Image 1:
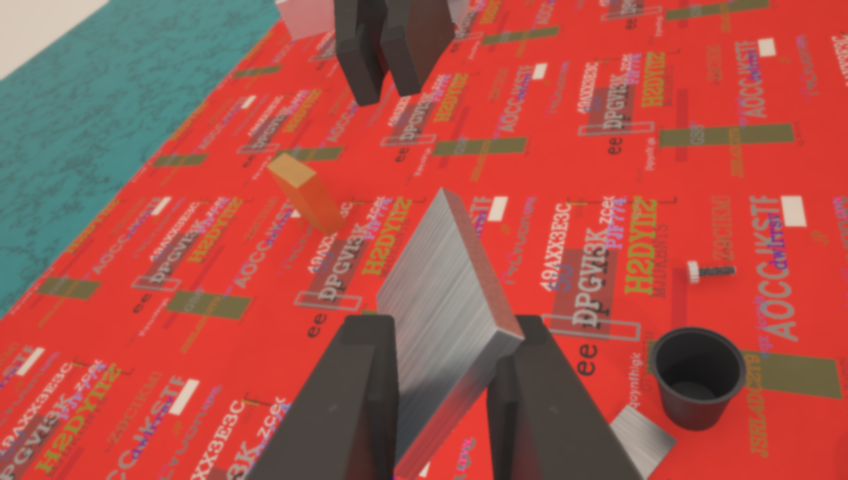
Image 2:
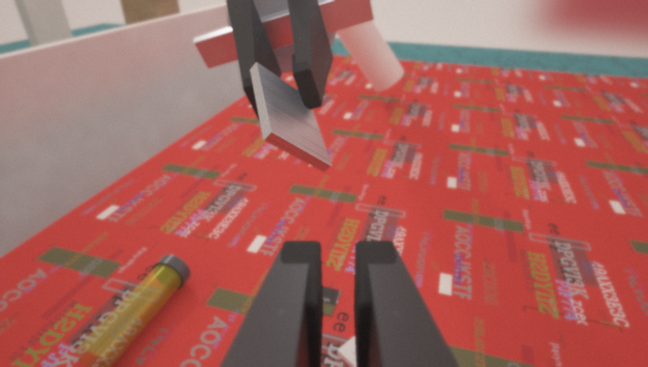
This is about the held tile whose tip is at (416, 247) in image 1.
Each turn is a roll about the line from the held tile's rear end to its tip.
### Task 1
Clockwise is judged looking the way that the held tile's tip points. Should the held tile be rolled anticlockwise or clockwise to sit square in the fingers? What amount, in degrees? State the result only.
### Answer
anticlockwise, 31 deg

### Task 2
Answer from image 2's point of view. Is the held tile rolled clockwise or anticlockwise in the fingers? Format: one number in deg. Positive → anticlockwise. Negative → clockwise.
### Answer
31

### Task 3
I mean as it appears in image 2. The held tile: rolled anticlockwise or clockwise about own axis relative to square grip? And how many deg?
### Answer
anticlockwise, 31 deg

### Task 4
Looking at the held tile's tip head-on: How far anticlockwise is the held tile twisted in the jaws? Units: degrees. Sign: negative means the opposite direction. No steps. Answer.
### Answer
31
